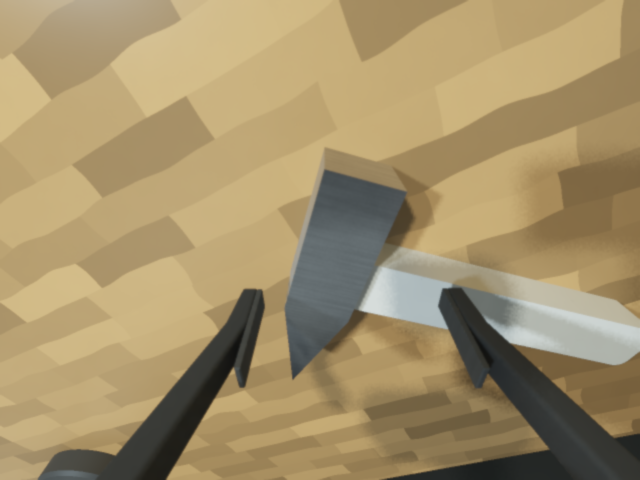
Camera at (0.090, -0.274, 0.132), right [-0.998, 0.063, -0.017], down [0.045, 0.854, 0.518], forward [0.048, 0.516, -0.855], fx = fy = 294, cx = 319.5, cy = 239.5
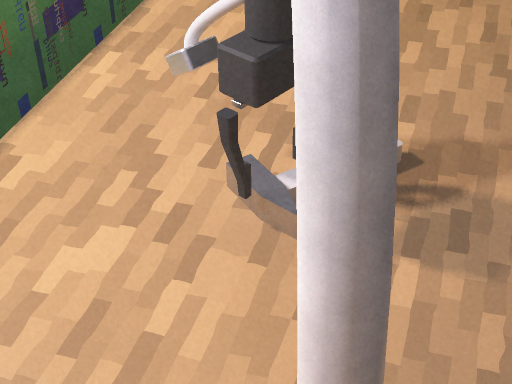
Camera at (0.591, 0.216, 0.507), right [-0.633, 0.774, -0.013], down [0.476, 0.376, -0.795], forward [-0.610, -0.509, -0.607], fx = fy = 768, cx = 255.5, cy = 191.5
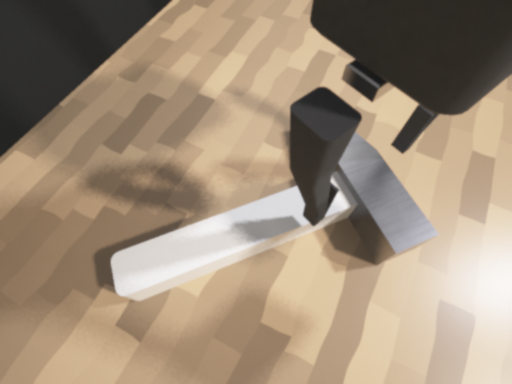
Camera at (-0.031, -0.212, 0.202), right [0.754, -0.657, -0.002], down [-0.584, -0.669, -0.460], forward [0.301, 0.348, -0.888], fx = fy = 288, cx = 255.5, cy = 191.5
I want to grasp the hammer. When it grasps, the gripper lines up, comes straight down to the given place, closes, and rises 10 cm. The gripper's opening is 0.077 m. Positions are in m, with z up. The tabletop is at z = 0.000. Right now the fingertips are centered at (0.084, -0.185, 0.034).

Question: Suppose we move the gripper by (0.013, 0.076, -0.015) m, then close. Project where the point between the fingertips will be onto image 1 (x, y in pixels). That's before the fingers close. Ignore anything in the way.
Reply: (329, 373)

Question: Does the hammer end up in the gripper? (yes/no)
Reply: no

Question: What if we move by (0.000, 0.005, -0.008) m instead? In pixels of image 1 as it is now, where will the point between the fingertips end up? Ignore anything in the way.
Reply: (349, 293)

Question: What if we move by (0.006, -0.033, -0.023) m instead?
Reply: (334, 206)

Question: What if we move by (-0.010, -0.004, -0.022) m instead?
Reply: (367, 260)

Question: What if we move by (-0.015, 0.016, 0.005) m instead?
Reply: (384, 330)
